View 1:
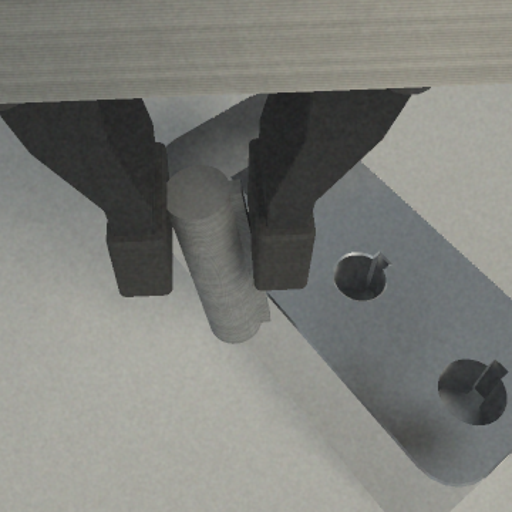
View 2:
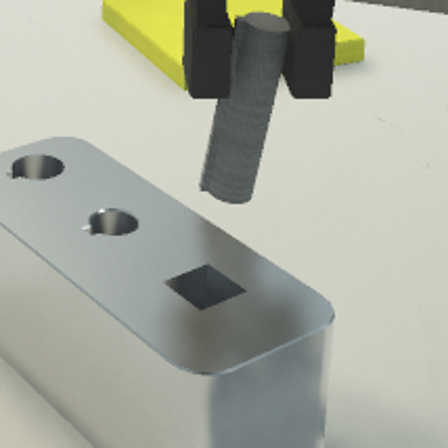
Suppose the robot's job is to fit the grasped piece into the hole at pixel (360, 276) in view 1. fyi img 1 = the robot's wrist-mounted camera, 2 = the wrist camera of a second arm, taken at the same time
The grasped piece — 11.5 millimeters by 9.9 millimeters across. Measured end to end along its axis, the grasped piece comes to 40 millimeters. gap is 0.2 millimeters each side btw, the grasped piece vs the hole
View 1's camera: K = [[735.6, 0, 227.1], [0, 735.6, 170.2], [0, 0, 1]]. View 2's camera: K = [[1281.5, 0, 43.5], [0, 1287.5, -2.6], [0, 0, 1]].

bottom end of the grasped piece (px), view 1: (235,319)
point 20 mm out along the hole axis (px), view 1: (376,221)
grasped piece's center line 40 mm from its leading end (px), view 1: (196,193)
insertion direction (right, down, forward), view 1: [0.00, 0.60, 0.80]
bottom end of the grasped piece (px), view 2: (229,191)
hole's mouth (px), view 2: (114,221)
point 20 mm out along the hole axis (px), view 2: (115,135)
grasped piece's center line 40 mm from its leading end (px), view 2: (267,23)
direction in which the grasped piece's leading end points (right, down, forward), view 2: [-0.14, 0.91, 0.38]
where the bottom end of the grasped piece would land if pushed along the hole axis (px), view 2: (228,200)
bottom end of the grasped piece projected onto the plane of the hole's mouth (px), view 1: (235,324)
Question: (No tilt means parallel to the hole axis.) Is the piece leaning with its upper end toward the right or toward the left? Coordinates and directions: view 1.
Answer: Its upper end is leaning toward the left.
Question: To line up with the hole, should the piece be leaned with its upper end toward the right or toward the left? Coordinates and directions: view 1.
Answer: Its upper end should be leaned toward the right.
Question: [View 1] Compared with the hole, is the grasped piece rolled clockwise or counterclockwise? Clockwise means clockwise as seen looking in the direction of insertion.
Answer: clockwise
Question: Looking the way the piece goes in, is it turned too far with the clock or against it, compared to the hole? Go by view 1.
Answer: With it
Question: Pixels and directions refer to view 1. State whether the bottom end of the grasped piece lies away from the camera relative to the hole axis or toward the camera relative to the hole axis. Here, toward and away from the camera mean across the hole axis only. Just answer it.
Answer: toward
